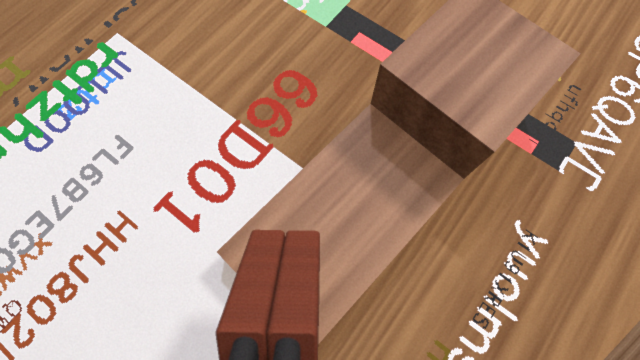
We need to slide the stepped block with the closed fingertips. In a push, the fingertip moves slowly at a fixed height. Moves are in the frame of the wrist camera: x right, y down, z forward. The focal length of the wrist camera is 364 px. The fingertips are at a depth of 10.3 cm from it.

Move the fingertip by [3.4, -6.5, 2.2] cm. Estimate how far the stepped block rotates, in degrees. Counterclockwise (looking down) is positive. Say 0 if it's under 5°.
-19
